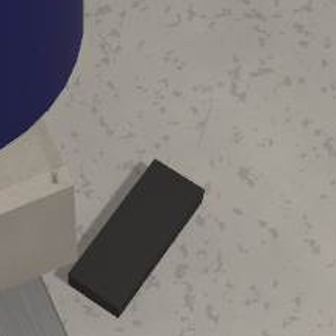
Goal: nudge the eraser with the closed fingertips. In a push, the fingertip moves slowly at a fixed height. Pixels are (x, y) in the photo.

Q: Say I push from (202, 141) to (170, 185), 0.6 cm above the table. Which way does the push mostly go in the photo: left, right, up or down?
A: down

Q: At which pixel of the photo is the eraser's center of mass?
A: (136, 237)

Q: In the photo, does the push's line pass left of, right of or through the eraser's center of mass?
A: Through it

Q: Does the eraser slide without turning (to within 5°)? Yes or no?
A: Yes
